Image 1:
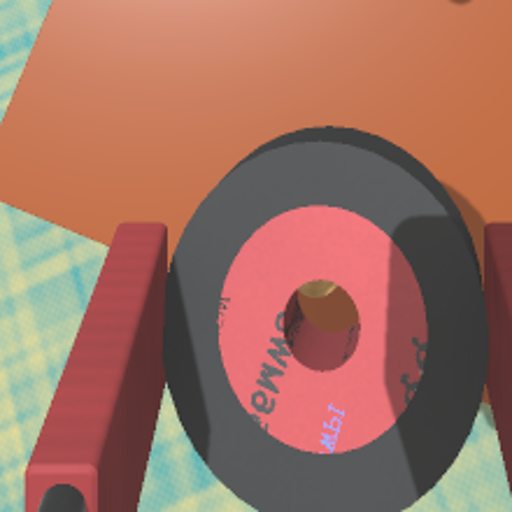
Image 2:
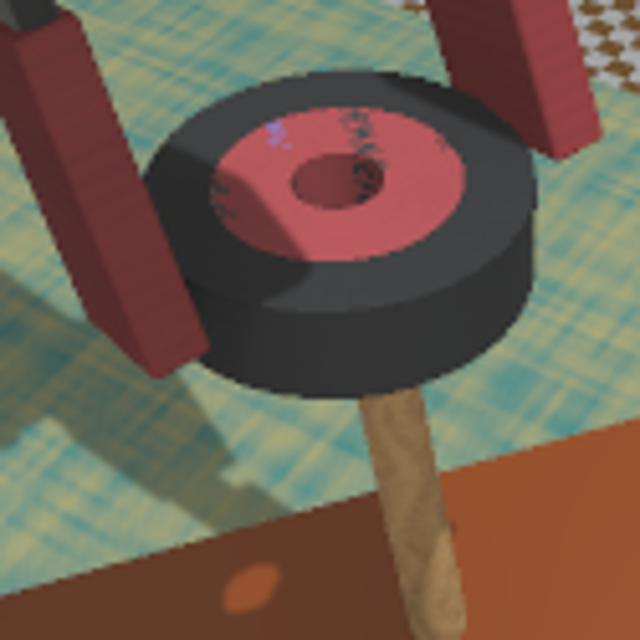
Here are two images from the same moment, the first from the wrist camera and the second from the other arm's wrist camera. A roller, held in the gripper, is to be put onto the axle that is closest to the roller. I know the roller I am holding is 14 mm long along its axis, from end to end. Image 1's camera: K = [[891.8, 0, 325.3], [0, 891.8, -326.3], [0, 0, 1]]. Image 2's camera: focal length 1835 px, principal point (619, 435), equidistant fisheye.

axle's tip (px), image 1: (315, 270)
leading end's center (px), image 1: (332, 290)
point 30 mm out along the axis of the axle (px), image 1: (313, 348)
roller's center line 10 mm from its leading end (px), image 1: (324, 315)
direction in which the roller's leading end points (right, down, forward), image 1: [0.12, 0.30, 0.95]
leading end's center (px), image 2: (343, 271)
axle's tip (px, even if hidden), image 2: (372, 317)
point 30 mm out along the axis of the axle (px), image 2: (334, 129)
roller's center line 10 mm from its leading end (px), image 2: (338, 205)
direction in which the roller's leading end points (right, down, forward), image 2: [-0.05, 0.71, 0.71]
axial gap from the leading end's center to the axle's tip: 9.6 mm
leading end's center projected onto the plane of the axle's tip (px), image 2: (355, 327)
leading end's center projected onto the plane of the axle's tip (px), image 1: (331, 269)
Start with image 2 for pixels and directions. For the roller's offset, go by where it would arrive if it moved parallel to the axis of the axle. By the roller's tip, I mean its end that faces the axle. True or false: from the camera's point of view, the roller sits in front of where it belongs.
True
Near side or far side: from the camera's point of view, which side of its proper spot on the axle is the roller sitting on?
Near side
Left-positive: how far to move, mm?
-2.3 mm
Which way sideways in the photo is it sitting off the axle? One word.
left
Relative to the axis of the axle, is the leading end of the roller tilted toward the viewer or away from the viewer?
toward
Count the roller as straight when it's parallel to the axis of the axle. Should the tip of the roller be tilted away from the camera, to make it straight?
Yes
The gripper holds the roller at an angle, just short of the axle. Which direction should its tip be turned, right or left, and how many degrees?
Right, 6 degrees
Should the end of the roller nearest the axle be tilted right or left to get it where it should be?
right
